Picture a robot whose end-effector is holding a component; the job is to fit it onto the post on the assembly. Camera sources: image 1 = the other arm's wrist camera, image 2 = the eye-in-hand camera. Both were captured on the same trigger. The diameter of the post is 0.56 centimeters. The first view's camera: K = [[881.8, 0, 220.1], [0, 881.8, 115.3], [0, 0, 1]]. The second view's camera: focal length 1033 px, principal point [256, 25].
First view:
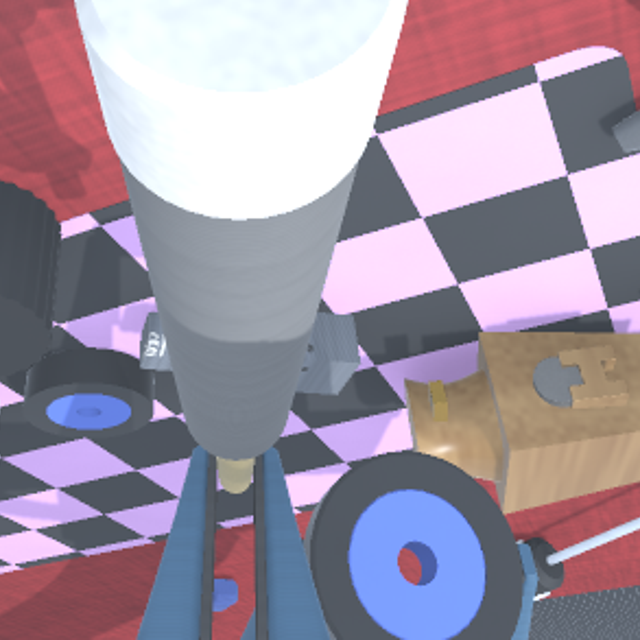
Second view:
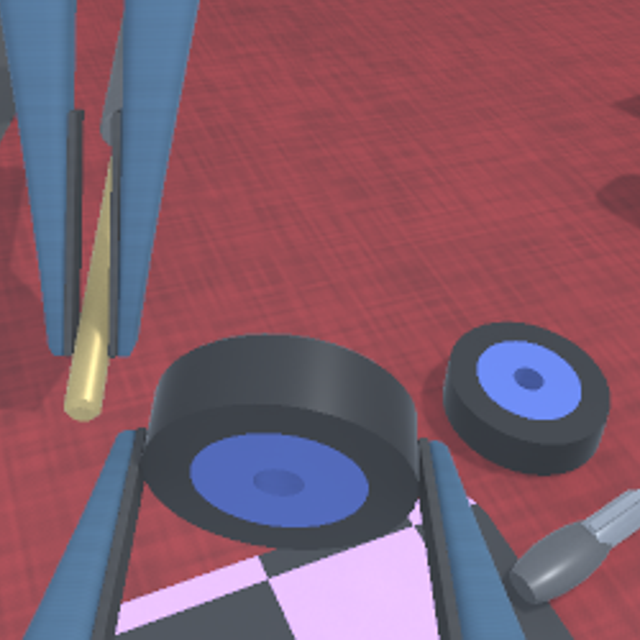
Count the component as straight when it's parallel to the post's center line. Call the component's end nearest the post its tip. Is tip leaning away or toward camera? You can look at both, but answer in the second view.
away
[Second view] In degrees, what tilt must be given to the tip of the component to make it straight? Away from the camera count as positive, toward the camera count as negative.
-2°
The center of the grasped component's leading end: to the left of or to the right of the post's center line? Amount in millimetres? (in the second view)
right, 28.4 mm
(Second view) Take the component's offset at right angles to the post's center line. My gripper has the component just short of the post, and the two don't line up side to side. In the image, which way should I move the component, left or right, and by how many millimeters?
Left, 28.4 mm
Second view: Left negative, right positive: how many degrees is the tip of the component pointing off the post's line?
4°
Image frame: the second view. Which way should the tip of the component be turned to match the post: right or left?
Left
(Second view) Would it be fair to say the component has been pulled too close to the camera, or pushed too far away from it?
pulled
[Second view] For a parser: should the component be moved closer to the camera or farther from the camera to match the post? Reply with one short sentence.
It should be moved farther from the camera.
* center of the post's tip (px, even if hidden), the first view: [235, 475]
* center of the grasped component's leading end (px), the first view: [417, 563]
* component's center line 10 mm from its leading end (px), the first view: [403, 568]
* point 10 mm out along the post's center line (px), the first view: [235, 483]
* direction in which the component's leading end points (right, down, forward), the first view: [0.06, -0.52, -0.85]
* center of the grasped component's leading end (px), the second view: [285, 409]
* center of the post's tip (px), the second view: [81, 414]
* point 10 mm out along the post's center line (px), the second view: [69, 481]
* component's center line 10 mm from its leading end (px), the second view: [278, 480]
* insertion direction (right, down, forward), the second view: [0.03, -0.65, 0.76]
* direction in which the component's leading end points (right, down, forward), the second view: [0.10, -0.61, 0.78]
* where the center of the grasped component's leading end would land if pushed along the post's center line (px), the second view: [285, 374]
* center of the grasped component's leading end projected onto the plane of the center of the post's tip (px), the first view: [423, 561]
